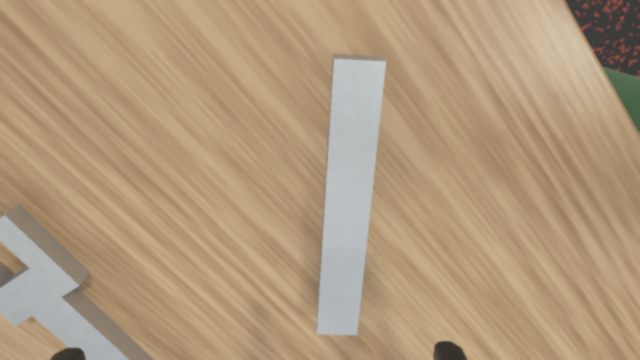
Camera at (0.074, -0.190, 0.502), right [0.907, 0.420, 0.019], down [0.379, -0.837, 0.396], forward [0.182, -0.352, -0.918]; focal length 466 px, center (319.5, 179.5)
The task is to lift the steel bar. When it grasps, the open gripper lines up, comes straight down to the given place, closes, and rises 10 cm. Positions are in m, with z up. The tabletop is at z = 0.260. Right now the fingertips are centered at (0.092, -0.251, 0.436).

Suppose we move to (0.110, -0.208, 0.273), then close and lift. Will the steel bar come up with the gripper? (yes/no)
no

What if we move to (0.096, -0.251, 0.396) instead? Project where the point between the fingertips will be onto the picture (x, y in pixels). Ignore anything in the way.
(288, 247)

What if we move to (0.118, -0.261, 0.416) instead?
(353, 358)

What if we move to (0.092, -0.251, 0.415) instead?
(269, 286)

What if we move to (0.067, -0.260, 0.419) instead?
(146, 289)
